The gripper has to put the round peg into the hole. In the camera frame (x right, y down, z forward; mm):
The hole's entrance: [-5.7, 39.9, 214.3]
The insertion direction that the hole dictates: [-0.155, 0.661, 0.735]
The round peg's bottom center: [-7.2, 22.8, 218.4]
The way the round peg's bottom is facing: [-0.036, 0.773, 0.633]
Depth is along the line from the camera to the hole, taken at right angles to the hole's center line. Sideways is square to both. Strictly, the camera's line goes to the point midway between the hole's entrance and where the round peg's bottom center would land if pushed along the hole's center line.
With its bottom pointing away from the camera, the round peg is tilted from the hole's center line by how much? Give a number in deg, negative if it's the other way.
-7
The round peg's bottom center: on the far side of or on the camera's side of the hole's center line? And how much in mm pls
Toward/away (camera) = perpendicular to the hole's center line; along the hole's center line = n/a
Far side, 14.7 mm
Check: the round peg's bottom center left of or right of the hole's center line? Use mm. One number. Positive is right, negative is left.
-5.5
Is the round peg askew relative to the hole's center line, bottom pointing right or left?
Right
